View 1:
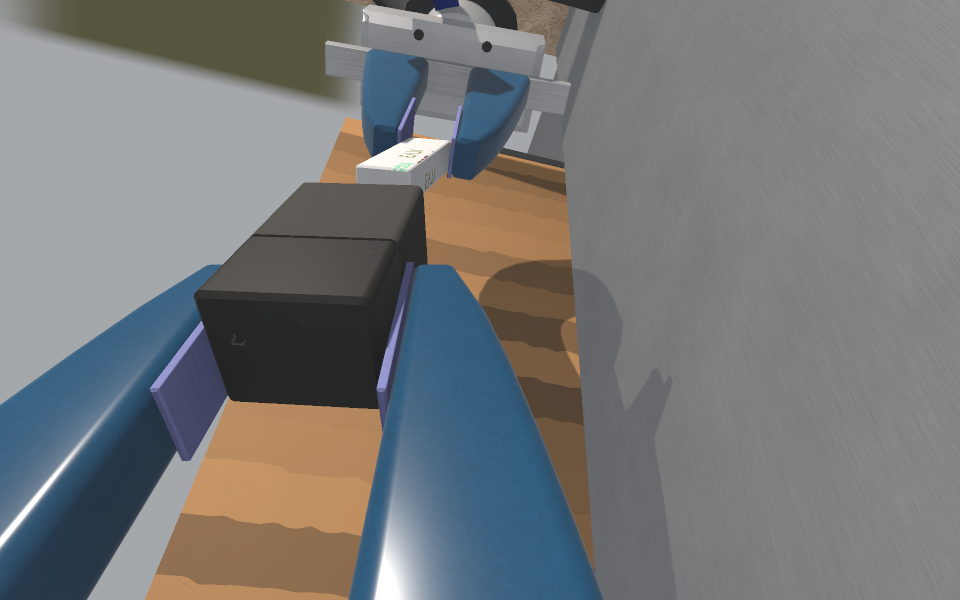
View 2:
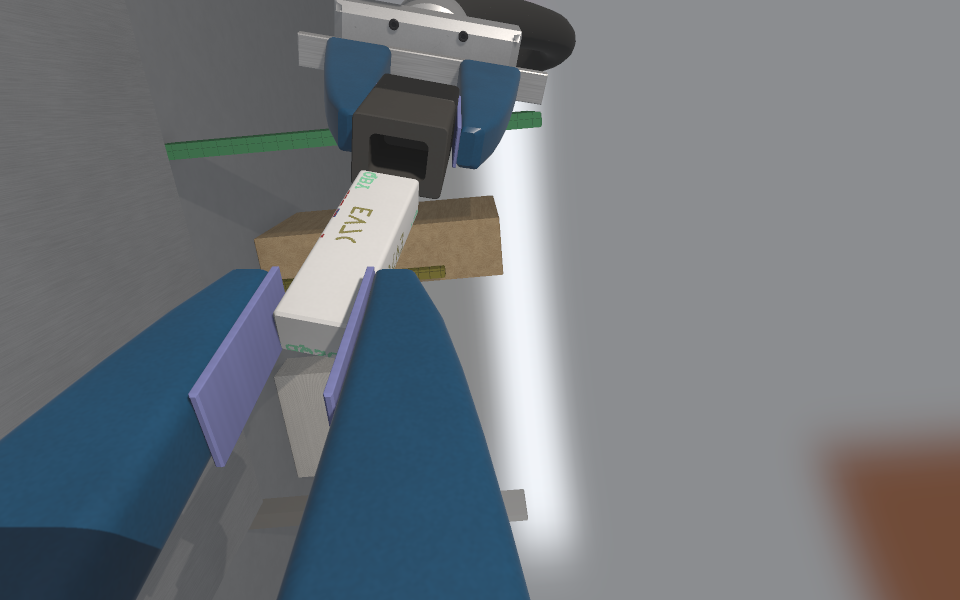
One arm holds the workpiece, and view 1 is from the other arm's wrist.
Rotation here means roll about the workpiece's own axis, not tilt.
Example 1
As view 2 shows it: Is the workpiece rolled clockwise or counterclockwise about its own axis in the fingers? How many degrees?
6° clockwise
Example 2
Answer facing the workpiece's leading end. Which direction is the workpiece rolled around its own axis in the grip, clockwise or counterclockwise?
Counterclockwise
